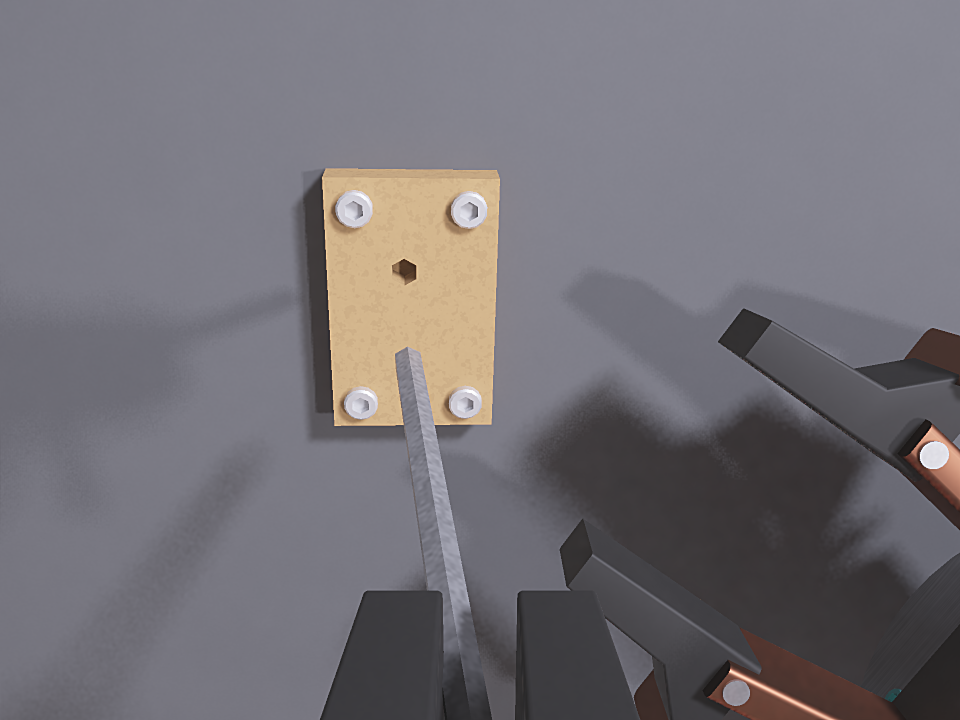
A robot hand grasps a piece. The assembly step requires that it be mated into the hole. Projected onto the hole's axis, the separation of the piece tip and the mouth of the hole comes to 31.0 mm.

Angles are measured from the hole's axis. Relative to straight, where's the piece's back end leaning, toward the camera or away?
It's leaning away from the camera.

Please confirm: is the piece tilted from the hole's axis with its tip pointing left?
yes

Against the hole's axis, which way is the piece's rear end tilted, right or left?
right

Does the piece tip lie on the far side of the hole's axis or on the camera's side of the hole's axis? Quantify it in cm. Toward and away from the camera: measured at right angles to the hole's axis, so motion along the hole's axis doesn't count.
far side, 0.34 cm

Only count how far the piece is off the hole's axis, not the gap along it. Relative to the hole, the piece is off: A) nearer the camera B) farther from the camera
B
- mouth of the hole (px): [404, 272]
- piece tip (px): [407, 358]
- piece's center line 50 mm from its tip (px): [445, 582]
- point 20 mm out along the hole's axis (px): [402, 311]
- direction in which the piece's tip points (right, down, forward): [-0.15, -0.48, 0.86]
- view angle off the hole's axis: 19°
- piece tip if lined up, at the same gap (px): [401, 338]
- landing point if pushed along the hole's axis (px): [409, 289]
